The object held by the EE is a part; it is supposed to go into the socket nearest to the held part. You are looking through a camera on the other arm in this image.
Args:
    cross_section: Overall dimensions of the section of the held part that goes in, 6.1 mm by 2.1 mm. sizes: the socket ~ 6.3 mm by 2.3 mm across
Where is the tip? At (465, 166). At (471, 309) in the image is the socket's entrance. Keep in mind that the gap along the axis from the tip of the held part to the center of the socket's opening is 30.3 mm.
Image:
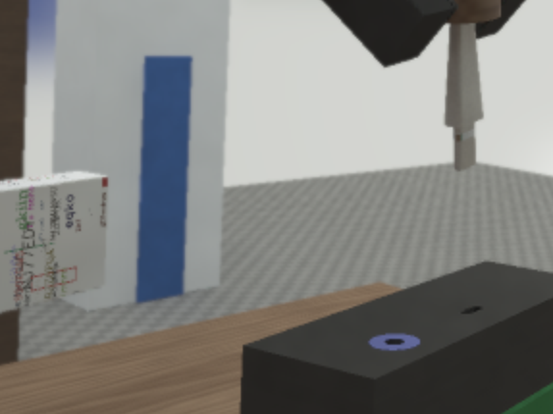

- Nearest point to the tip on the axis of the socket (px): (478, 165)
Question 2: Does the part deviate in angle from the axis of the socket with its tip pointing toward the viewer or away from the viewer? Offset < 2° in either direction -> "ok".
Away
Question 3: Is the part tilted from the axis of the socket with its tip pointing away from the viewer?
Yes
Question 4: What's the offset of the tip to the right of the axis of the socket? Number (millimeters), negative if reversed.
-2.8
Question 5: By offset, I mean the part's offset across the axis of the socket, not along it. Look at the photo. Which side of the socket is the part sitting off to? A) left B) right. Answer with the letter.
A
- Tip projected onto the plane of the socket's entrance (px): (457, 311)
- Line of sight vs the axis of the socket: 73°
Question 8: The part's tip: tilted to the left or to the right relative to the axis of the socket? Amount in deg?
4° right
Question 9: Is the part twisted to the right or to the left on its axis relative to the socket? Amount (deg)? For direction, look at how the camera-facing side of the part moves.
Can't tell exactly from this view: probably between 11° left and 19° right. I'd look again from closer, or from another side.
